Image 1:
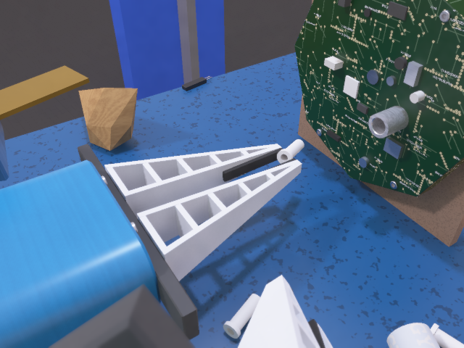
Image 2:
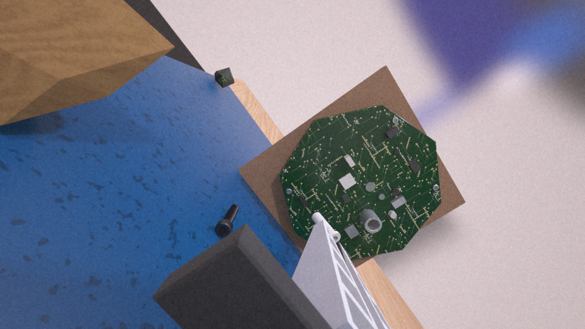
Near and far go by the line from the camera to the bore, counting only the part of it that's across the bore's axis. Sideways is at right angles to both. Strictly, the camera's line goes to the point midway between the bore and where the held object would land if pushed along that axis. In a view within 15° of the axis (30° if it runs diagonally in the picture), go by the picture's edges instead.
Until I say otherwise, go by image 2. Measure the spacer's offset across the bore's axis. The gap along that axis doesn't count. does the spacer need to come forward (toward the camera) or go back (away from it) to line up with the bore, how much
back, 31 mm
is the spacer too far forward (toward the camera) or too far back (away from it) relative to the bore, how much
too far forward, 31 mm
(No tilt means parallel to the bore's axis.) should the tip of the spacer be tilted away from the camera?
yes
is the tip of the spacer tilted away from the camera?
no
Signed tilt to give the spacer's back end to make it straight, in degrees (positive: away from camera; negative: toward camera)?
-25°
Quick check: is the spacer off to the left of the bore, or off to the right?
It's off to the left.
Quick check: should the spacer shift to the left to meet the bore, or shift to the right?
It should shift to the right.
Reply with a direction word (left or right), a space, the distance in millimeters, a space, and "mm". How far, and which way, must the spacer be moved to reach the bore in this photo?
right 32 mm
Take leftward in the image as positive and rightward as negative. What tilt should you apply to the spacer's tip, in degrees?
-16°
